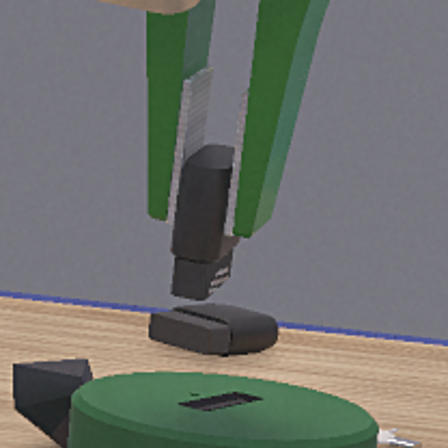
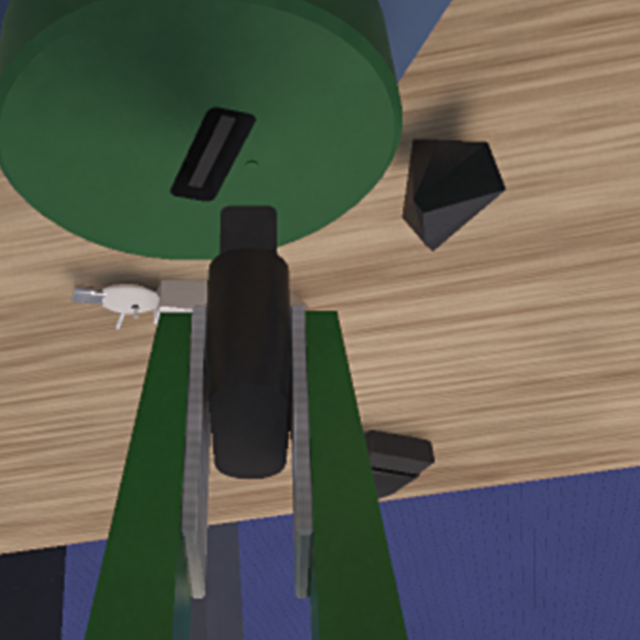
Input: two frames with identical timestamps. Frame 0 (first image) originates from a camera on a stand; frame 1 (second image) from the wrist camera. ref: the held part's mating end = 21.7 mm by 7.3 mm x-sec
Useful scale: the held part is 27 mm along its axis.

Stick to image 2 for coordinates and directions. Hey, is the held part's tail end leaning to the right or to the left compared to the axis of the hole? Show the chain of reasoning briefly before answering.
Leading end at (250, 258)
20 mm back along its center line: (249, 383)
If it were straight, that would be at (259, 391)
The difference has a component of 9.8 px to the left
At about 8.14 px/mm, that's 9.8 / 8.14 = 1.2 mm
Its tail end leans asin(1.2 / 20) = 3° that way, so its leading end points to the right
Answer: left
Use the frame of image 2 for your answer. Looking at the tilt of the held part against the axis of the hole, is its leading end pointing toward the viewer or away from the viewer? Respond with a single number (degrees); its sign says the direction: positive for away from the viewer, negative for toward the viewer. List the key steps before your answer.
Leading end at (250, 258)
20 mm back along its center line: (249, 383)
If it were straight, that would be at (259, 391)
The difference has a component of 7.4 px toward the viewer
At about 3.84 px/mm, that's 7.4 / 3.84 = 1.9 mm
Its tail end leans asin(1.9 / 20) = 5° that way, so its leading end points away from the viewer
Answer: 5
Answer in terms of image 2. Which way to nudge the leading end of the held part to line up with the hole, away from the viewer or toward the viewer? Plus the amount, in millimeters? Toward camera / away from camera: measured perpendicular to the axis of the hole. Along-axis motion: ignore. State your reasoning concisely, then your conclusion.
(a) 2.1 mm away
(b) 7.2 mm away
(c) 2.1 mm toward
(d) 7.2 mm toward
Image 2: leading end at (250, 258), hole at (211, 156)
Image 1: leading end at (200, 286), hole at (221, 401)
Let g be the gap along the axis, d the offset away from image 2's camera, and s the offset to the right in image 2
s ≈ 4.8 mm
In image 2 it looks 14.0 mm out along the axis: 0.76 g + 0.65 d - 0.01 s = 14.0
In image 1 it looks 22.9 mm out along the axis: 0.98 g + 0.21 d + 0.05 s = 22.9
Solving: g = 24.7 mm, d = -7.2 mm
Answer: b
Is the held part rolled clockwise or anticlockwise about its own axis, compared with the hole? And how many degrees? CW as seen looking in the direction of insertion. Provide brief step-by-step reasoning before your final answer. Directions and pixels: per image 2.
Across its leading end, its midline runs from (223, 258) to (276, 258)
Matched to the hole, that would run from (224, 252) to (275, 264)
So it's rolled about 21° anticlockwise
Answer: 21° anticlockwise
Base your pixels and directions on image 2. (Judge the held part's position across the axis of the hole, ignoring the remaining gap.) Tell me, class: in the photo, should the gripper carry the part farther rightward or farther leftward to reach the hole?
It should carry it farther leftward.
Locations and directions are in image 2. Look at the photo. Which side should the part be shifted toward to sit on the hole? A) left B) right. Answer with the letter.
A
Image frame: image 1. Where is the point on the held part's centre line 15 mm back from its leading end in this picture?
(209, 214)
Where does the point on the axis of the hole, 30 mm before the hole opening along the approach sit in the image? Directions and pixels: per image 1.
(234, 258)
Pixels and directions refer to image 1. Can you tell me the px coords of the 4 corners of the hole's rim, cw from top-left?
(174, 404), (236, 391), (266, 398), (205, 411)
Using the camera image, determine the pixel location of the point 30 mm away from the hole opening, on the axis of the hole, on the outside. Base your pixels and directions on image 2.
(218, 322)
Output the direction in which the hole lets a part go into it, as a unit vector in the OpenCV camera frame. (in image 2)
[-0.06, -0.78, 0.63]
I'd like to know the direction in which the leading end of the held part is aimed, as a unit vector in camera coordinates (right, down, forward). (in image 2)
[0.00, -0.71, 0.70]
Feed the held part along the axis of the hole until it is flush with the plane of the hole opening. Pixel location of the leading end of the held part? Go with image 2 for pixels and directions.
(240, 124)
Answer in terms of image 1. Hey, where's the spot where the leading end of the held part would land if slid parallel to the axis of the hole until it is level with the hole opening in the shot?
(190, 404)
